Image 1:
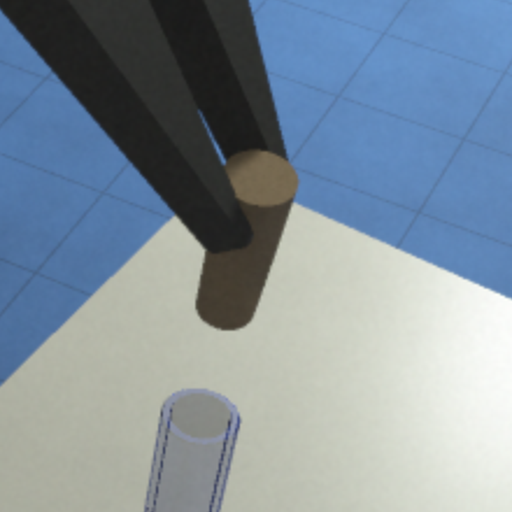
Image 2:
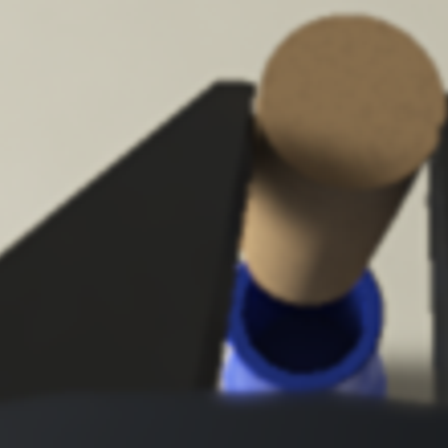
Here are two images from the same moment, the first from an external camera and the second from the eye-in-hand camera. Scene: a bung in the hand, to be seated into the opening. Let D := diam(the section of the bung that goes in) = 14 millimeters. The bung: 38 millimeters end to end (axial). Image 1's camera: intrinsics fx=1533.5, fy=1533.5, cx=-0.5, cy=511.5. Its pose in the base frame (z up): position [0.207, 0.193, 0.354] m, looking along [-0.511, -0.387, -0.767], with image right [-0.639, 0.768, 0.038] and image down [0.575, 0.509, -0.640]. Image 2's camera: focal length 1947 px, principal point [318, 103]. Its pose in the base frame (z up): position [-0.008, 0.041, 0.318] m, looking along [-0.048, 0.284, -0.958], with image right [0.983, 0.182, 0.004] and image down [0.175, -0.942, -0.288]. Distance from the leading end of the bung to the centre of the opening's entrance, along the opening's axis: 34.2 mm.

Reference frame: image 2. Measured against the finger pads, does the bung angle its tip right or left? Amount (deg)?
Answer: left, 5°
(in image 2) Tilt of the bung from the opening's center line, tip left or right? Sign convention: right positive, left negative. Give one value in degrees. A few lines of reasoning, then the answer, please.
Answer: Tip at [307, 240]
30 mm back along its center line: [341, 134]
If it were straight, that would be at [307, 159]
The difference has a component of 34.3 px right
At about 12.14 px/mm, that's 34.3 / 12.14 = 2.8 mm
Its top leans asin(2.8 / 30) = 5° that way, so its tip points left
Answer: -5
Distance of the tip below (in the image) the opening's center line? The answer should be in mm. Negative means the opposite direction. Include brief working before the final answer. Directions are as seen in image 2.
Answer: Tip at [307, 240], opening at [304, 311]
Gap along the axis ≈ 34.2 mm
Pushed straight in, it lands at [307, 306]
Its miss has a component of 5.6 px up in the image
Scale that way ≈ 8.69 px/mm
Offset = 5.6 / 8.69 = 0.6 mm
Answer: -0.6
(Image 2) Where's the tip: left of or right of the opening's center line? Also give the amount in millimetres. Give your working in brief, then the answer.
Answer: Tip at [307, 240], opening at [304, 311]
Gap along the axis ≈ 34.2 mm
Pushed straight in, it lands at [307, 306]
Its miss has a component of 3.6 px right
Scale that way ≈ 8.8 px/mm
Offset = 3.6 / 8.8 = 0.4 mm
Answer: right, 0.4 mm
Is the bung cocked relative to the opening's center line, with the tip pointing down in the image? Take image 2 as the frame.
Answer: yes
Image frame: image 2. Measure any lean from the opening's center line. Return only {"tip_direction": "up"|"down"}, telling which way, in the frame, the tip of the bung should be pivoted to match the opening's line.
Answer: {"tip_direction": "up"}
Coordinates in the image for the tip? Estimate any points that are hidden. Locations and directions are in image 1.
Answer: [225, 307]
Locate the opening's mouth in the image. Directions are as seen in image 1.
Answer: [200, 415]
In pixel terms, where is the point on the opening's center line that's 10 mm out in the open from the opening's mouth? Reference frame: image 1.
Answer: [207, 385]
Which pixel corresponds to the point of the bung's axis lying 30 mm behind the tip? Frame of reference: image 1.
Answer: [252, 207]
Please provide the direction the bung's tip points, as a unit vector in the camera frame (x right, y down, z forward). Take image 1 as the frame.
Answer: [-0.05, 0.54, 0.84]
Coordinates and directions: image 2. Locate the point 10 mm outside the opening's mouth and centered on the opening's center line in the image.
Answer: [303, 294]
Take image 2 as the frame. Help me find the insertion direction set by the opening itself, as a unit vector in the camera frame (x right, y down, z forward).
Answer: [0.00, 0.29, 0.96]
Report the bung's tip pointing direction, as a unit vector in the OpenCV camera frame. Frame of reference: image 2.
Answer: [-0.10, 0.36, 0.93]
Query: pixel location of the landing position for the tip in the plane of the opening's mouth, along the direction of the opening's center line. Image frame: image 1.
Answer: [202, 417]
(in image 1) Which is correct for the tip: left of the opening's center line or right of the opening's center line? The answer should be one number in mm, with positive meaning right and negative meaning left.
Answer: 0.5
